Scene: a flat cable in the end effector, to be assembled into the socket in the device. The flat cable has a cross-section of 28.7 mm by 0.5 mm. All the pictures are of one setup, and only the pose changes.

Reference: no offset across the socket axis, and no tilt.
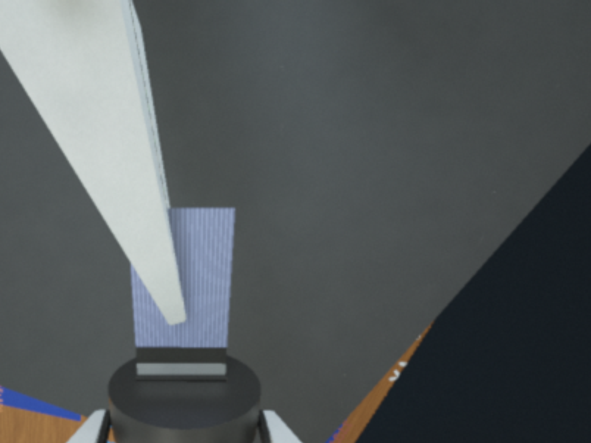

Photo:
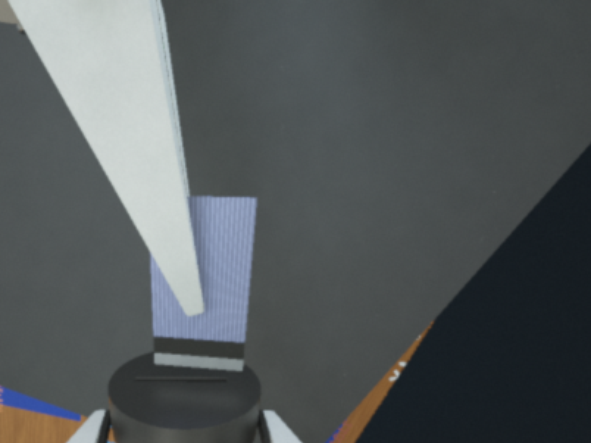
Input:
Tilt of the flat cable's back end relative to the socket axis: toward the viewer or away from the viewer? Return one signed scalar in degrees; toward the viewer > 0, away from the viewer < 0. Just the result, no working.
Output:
0
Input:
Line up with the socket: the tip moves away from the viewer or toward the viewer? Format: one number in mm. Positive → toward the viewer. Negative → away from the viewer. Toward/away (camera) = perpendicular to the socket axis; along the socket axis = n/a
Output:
0
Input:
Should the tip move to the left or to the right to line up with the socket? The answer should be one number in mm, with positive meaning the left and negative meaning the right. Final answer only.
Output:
5
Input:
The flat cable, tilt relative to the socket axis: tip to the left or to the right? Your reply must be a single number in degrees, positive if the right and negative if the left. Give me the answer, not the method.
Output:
0
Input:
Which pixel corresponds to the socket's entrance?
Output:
(181, 379)
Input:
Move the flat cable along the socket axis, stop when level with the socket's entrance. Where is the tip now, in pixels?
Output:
(197, 380)

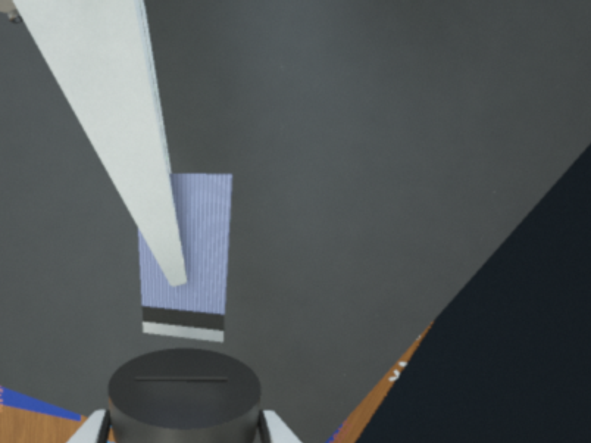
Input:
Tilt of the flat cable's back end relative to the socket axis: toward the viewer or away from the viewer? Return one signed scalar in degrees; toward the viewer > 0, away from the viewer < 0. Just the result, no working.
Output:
0
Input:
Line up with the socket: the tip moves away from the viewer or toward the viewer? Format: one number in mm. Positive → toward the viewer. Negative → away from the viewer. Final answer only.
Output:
12
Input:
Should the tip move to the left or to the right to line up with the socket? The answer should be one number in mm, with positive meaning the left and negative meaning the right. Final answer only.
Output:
0
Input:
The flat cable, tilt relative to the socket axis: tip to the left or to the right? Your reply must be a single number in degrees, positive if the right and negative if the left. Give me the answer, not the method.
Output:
0
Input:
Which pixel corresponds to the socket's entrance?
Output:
(181, 379)
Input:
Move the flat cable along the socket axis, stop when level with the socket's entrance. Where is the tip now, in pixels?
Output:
(182, 362)

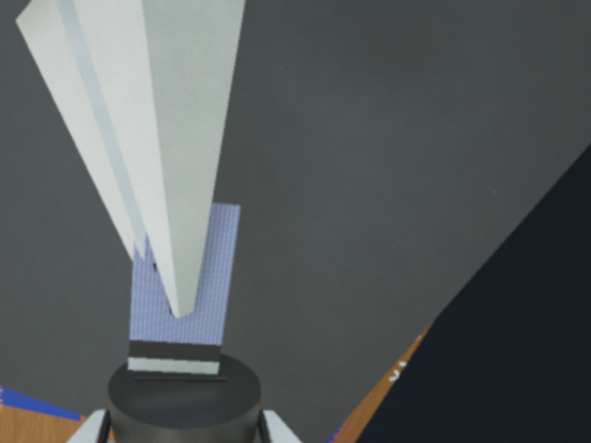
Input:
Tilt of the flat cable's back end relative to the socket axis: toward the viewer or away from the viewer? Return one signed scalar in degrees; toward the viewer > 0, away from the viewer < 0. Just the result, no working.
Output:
-6
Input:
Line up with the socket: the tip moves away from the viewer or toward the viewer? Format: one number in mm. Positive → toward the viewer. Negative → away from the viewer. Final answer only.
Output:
-2
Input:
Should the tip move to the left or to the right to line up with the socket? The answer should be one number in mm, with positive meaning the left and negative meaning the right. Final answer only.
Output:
-3
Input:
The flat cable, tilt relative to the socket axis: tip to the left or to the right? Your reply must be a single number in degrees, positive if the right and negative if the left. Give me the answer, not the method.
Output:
-5
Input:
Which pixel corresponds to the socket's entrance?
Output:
(181, 379)
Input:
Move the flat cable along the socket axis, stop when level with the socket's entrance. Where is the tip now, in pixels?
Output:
(173, 382)

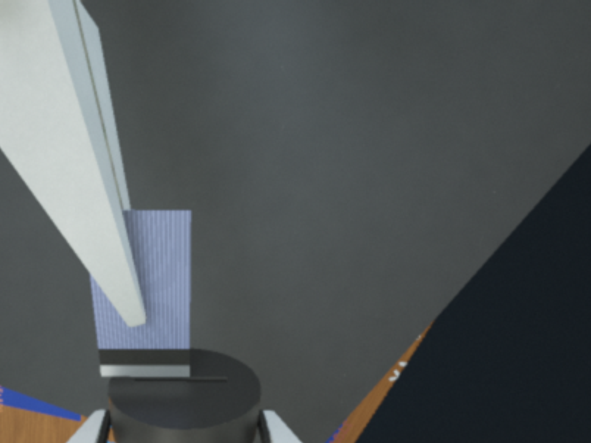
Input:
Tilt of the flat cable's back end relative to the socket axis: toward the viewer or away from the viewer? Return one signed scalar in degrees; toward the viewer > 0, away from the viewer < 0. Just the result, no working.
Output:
0
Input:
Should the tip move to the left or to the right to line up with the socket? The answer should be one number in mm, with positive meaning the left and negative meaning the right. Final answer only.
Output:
-12
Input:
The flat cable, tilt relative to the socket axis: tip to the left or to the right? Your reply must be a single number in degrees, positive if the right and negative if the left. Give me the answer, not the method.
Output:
0
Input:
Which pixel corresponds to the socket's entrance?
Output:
(181, 379)
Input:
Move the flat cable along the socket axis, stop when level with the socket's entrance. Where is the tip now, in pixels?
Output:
(145, 380)

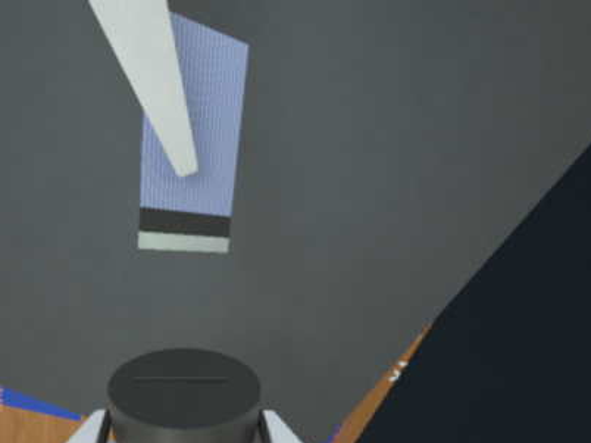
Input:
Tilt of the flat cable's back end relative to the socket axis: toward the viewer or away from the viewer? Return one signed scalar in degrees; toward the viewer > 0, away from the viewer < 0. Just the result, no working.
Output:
-9
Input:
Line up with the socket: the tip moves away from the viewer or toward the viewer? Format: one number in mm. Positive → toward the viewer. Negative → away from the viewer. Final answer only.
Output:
-2
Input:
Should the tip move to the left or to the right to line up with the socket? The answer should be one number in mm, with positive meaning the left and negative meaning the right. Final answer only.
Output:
1
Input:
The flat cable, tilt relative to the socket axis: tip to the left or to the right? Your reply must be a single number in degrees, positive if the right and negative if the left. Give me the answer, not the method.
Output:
-4
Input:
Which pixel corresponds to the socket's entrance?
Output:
(181, 379)
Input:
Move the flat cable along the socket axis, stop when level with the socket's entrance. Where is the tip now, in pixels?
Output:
(185, 382)

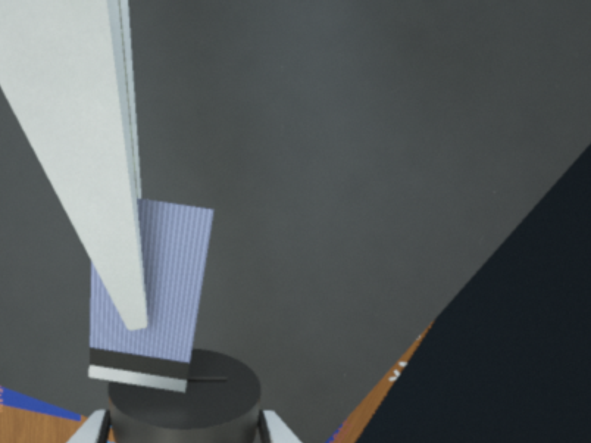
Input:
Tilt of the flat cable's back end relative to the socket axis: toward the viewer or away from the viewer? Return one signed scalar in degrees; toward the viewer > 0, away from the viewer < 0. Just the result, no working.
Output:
1
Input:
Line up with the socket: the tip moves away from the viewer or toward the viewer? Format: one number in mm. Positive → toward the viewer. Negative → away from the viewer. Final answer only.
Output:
-11
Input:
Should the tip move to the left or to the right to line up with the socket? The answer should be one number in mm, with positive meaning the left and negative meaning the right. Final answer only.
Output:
-14
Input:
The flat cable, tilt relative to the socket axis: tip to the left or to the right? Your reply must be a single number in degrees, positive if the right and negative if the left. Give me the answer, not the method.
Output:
-7
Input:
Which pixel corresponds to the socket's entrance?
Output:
(181, 379)
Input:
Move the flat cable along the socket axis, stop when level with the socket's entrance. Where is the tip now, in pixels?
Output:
(138, 399)

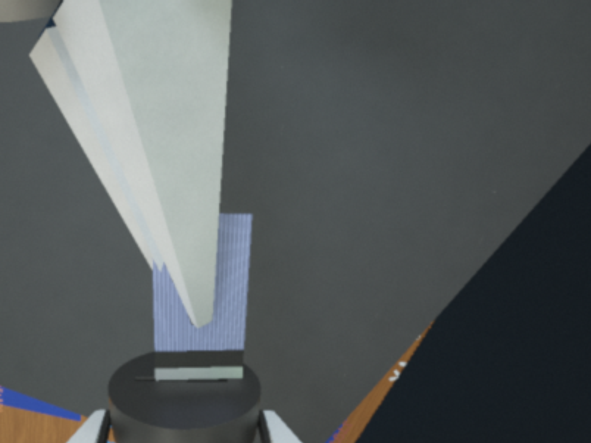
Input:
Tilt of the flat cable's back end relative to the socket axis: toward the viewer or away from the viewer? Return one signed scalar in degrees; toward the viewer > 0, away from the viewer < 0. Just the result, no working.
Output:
-7
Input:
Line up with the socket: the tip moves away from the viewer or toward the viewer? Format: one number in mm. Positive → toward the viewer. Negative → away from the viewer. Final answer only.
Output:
0
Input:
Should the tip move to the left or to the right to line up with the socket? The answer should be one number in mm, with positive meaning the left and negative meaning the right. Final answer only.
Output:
6
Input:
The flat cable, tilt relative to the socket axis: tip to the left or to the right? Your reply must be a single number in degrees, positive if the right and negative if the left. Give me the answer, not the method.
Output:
0
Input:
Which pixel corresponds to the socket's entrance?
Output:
(181, 379)
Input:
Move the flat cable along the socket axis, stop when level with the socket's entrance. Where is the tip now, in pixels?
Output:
(199, 379)
